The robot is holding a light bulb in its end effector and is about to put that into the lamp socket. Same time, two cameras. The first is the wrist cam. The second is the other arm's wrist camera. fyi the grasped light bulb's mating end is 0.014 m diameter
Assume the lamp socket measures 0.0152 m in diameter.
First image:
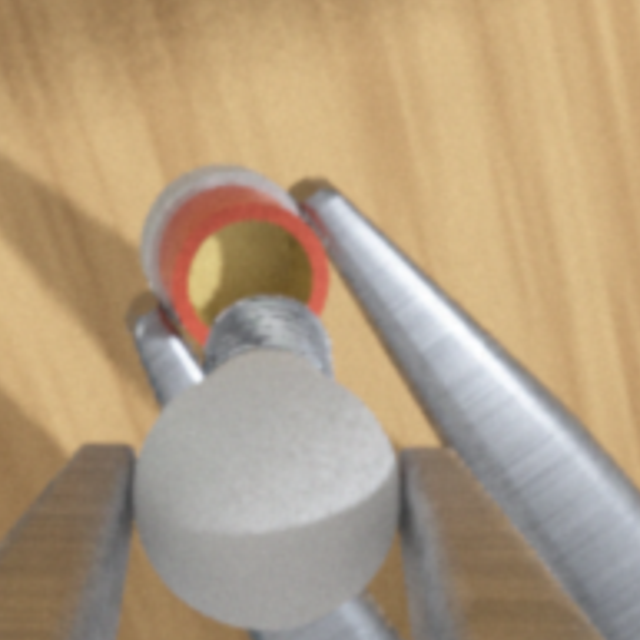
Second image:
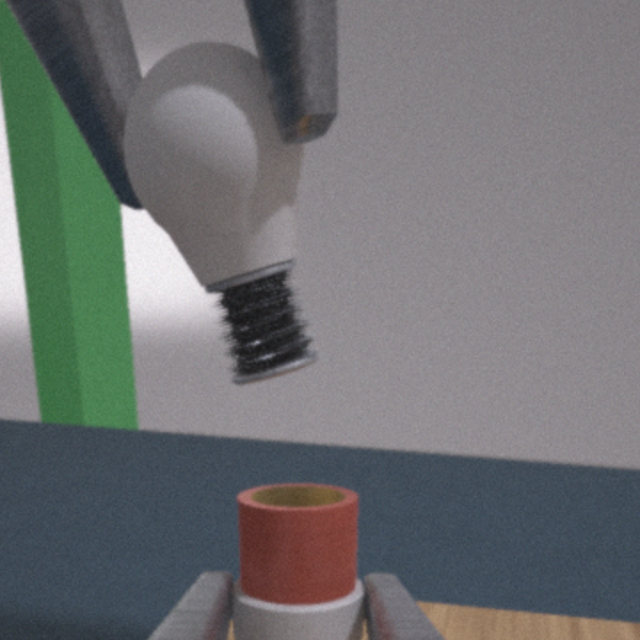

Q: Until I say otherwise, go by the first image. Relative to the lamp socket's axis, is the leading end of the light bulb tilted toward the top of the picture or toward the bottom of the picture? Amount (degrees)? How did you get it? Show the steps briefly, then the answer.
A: Leading end at [268, 350]
30 mm back along its center line: [266, 500]
If it were straight, that would be at [332, 439]
The difference has a component of 61.8 px toward the bottom of the picture
At about 10.67 px/mm, that's 61.8 / 10.67 = 5.8 mm
Its rear end leans asin(5.8 / 30) = 11° that way, so its leading end points toward the top of the picture
Answer: 11° up
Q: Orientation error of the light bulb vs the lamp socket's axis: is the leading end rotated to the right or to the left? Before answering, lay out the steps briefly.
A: Leading end at [268, 350]
30 mm back along its center line: [266, 500]
If it were straight, that would be at [332, 439]
The difference has a component of 62.9 px to the left
At about 11.14 px/mm, that's 62.9 / 11.14 = 5.6 mm
Its rear end leans asin(5.6 / 30) = 11° that way, so its leading end points to the right
Answer: right
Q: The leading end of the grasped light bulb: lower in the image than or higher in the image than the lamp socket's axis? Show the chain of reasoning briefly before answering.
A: Leading end at [268, 350], lamp socket at [251, 283]
Gap along the axis ≈ 19.2 mm
Pushed straight in, it lands at [238, 309]
Its miss has a component of 26.1 px toward the bottom of the picture
Scale that way ≈ 8.18 px/mm
Offset = 26.1 / 8.18 = 3.2 mm
Answer: lower
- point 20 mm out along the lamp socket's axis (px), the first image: [284, 323]
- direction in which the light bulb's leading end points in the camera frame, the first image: [0.02, -0.53, 0.85]
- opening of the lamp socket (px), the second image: [297, 496]
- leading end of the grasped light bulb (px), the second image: [276, 371]
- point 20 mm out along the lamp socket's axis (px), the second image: [297, 365]
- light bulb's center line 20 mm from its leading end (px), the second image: [235, 227]
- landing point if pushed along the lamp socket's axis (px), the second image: [277, 498]
